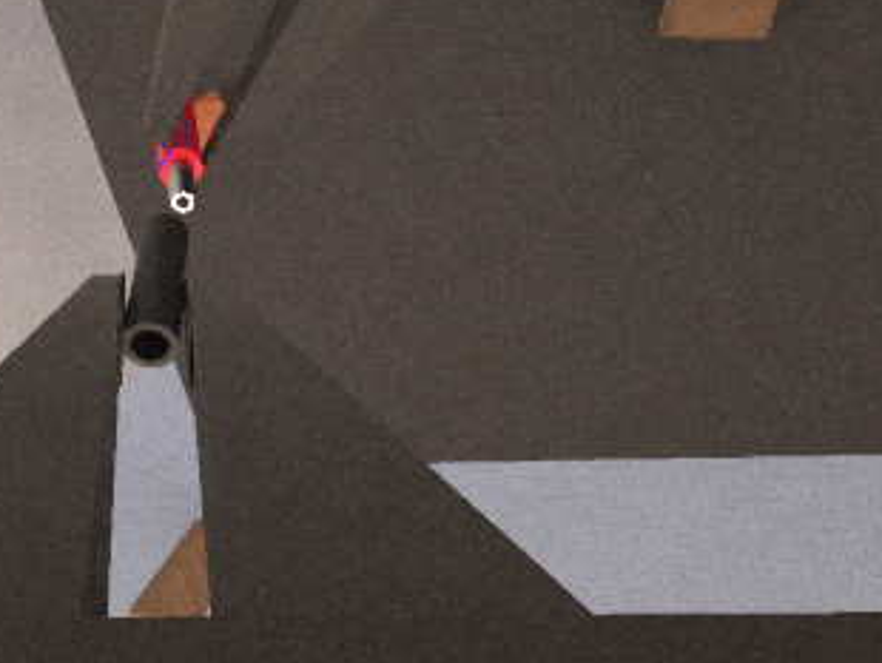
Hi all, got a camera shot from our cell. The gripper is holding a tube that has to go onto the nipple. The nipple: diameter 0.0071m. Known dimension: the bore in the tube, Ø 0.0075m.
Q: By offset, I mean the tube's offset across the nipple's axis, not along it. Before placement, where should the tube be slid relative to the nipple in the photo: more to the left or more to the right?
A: It should be slid more to the right.
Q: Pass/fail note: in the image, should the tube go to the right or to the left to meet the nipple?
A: To the right
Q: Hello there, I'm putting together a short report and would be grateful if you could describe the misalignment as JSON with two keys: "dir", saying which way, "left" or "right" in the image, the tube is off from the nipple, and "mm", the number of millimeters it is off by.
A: {"dir": "left", "mm": 4.7}
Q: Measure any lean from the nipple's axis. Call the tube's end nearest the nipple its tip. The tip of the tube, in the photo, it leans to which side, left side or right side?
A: right
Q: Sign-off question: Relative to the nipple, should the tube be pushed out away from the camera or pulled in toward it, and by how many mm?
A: Out away from the camera, 3.6 mm
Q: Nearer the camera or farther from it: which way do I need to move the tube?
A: Farther from it.
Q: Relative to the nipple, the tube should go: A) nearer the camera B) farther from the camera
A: B
